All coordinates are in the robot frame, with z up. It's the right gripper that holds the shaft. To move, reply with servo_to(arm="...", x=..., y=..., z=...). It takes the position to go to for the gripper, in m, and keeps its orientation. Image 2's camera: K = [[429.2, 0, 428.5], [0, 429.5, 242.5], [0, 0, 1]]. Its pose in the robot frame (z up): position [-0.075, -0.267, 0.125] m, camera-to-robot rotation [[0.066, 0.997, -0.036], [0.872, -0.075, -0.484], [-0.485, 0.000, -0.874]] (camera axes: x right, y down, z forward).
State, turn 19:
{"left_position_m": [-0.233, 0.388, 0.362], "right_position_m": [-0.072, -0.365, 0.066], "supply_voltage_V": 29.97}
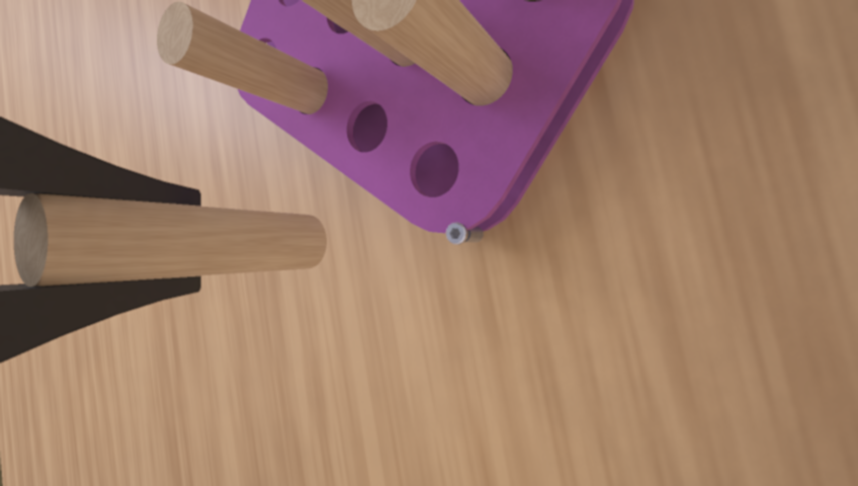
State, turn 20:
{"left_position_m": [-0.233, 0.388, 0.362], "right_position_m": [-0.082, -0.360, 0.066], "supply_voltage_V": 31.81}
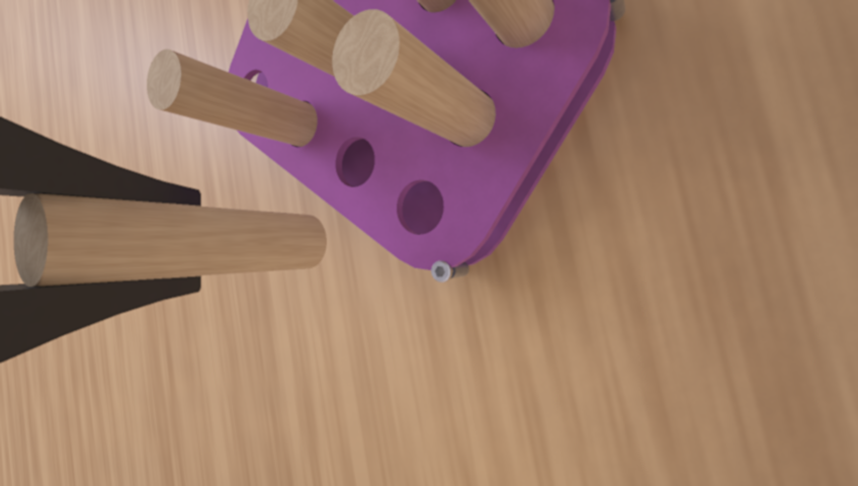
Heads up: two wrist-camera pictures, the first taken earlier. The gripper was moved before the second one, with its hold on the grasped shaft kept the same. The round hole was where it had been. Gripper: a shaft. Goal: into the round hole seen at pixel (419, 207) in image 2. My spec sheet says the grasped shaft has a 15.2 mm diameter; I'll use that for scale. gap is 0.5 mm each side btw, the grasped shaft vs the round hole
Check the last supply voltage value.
31.81 V
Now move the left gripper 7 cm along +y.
servo_to(arm="left", x=-0.233, y=0.458, z=0.362)
